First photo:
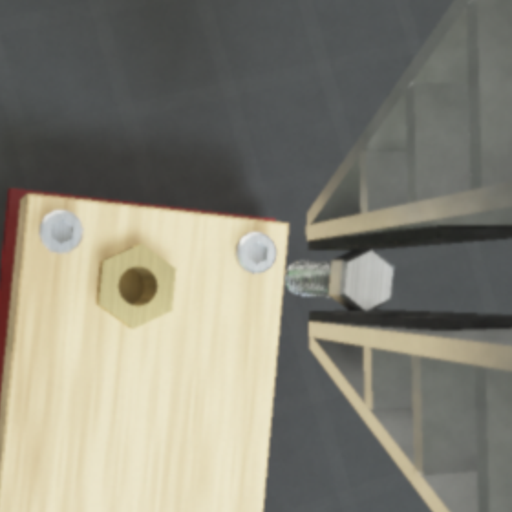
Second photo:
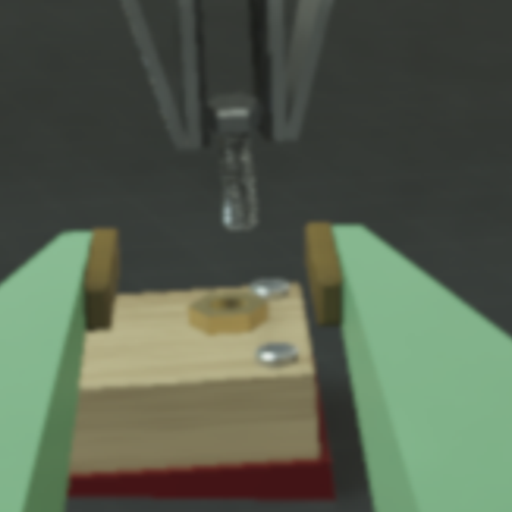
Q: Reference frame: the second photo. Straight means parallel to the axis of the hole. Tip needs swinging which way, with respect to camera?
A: Toward the camera.
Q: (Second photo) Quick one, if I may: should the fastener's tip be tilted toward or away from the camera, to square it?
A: Toward
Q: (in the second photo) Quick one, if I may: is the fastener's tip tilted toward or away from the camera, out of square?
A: Away
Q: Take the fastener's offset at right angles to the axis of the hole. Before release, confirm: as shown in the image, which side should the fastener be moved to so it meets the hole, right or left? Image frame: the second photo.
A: Left
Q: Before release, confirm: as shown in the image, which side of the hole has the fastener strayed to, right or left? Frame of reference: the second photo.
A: Right
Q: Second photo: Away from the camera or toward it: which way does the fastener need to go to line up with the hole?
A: away
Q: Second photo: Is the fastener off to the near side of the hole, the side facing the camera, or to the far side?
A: near
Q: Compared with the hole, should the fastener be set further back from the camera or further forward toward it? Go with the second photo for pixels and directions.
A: Further back
